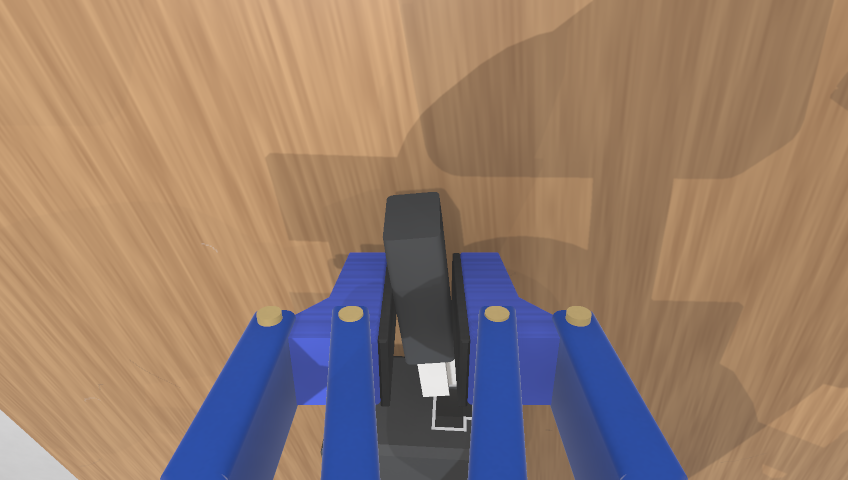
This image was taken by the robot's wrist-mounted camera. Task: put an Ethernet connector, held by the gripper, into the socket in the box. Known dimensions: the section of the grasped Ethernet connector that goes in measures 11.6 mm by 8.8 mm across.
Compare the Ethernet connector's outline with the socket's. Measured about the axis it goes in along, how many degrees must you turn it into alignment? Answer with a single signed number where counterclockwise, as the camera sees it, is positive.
-3 degrees
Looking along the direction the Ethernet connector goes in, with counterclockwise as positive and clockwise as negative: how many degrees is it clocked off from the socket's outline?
3°
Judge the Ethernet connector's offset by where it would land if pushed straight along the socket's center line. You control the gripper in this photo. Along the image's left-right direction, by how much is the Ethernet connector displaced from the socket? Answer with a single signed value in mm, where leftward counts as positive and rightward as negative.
+4 mm
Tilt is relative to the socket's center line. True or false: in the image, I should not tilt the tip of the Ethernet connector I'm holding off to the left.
False
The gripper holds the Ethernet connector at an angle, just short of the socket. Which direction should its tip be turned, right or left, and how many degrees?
Left, 6 degrees
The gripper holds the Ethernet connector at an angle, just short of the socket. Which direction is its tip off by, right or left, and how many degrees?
Right, 6 degrees
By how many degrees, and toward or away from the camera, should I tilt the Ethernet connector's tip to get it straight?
4 degrees, away from the camera.
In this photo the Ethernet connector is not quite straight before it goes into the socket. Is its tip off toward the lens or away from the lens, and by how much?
Toward the lens, 4°
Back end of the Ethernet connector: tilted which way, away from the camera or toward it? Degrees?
Away from the camera, 4°
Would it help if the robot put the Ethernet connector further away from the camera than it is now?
No
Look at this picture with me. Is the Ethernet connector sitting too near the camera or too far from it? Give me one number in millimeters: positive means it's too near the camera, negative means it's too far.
-4 mm
